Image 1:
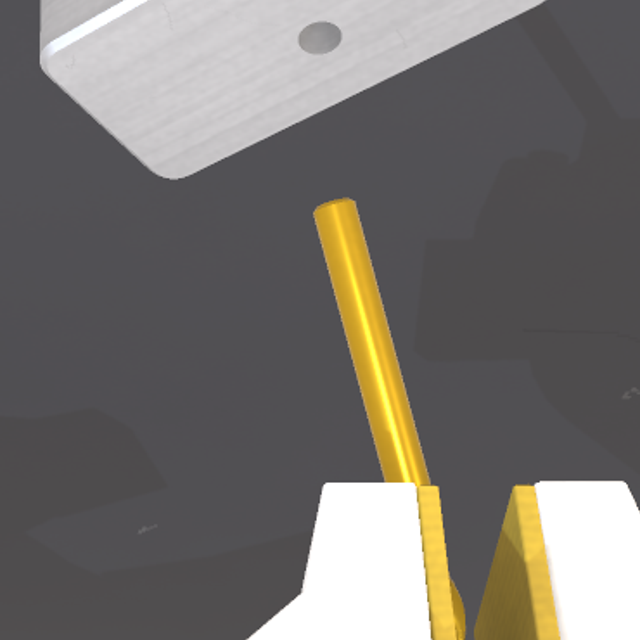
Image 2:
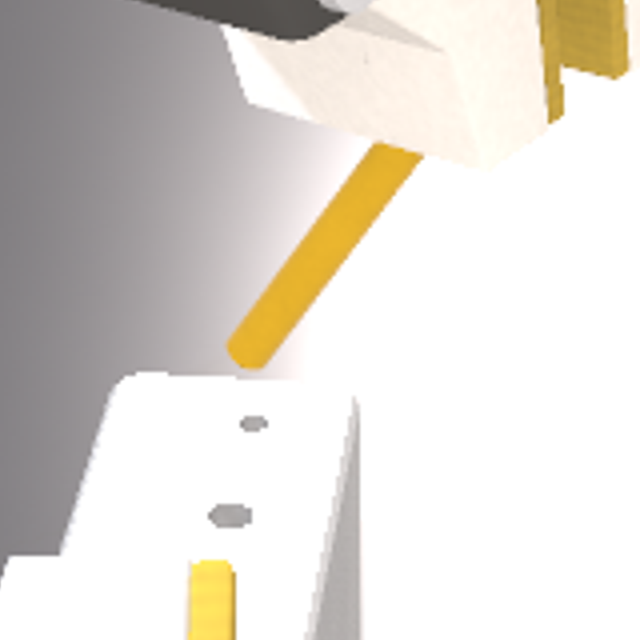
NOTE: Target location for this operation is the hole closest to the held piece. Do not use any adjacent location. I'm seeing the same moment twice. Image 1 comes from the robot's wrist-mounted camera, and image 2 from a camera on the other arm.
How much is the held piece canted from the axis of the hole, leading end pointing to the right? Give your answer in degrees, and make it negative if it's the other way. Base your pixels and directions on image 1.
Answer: -8.7
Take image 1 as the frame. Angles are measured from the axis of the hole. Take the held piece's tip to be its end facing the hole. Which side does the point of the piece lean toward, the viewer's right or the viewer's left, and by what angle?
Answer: The viewer's left, 8.7°
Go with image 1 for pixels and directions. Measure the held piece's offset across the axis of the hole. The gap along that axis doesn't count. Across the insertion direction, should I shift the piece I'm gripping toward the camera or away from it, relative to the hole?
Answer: I should shift it toward the camera.
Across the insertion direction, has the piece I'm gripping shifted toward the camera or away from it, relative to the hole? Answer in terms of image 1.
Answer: It has shifted away from the camera.
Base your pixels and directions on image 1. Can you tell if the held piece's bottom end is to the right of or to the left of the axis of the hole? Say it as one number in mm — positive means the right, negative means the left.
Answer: -0.4
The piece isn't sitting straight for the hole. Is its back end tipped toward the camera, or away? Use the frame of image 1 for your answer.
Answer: Away
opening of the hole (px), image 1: x=319, y=38
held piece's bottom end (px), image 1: x=332, y=203
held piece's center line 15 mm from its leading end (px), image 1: x=381, y=383
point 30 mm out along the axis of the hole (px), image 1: x=352, y=326
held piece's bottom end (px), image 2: x=244, y=355
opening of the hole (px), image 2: x=230, y=516
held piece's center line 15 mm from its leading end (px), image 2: x=343, y=223
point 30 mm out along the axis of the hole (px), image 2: x=216, y=186
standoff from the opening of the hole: 16.2 mm
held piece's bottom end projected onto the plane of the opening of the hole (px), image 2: x=251, y=527
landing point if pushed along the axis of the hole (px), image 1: x=317, y=57
